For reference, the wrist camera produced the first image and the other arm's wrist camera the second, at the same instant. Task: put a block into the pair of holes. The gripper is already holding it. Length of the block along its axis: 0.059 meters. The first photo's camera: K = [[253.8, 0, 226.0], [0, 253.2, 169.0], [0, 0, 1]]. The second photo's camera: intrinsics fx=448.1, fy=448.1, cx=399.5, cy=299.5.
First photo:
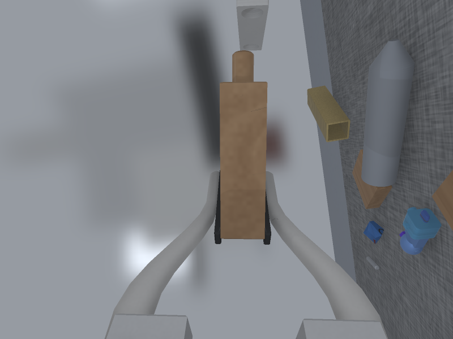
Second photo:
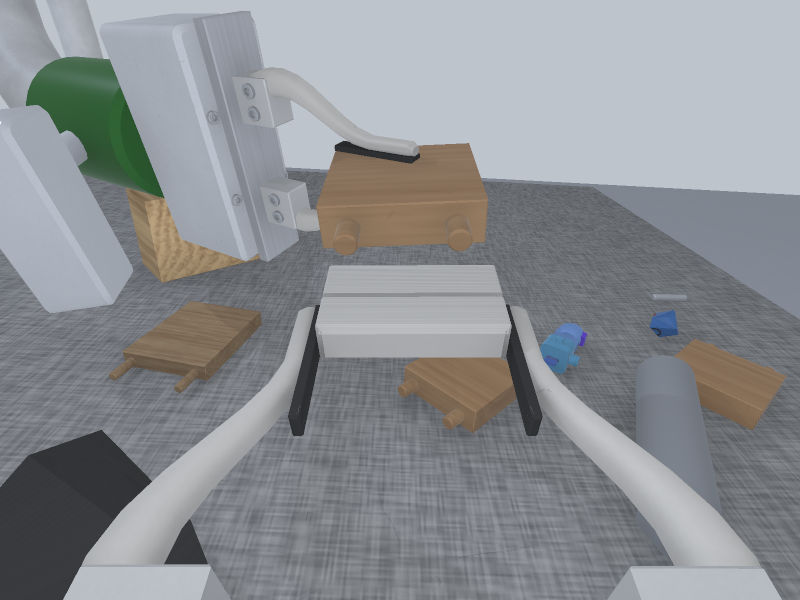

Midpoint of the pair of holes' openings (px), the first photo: (251, 32)
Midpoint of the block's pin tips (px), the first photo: (242, 66)
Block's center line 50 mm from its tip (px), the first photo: (241, 193)
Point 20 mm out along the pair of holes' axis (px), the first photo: (250, 86)
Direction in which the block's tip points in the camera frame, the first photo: [0.00, -0.99, -0.14]
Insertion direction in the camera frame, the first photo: [0.00, -0.99, -0.14]
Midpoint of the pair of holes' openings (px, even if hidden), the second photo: (411, 281)
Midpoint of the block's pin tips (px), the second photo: (402, 243)
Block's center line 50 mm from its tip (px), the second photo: (403, 173)
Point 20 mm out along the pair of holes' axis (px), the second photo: (410, 241)
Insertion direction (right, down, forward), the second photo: [-0.01, 0.61, -0.79]
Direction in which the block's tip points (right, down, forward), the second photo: [-0.01, 0.61, -0.79]
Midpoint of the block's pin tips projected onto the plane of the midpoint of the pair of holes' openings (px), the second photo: (402, 270)
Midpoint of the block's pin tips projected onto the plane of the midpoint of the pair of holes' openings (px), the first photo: (242, 30)

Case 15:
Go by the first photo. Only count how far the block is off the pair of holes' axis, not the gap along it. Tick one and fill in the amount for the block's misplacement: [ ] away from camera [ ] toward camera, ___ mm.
Toward camera, 2.4 mm

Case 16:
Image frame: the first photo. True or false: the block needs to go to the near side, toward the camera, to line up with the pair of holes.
False

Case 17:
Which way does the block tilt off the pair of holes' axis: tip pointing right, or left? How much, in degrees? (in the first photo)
0.0°

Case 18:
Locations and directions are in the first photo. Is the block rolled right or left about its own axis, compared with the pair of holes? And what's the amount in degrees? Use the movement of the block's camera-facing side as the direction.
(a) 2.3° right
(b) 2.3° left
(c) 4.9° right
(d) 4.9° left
a

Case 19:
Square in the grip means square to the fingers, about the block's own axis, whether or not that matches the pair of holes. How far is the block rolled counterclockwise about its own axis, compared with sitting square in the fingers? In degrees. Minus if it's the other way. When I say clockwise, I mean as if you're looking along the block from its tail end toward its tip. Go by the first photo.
0.0

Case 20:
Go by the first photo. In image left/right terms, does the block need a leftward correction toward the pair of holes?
No

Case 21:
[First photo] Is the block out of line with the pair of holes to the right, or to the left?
left
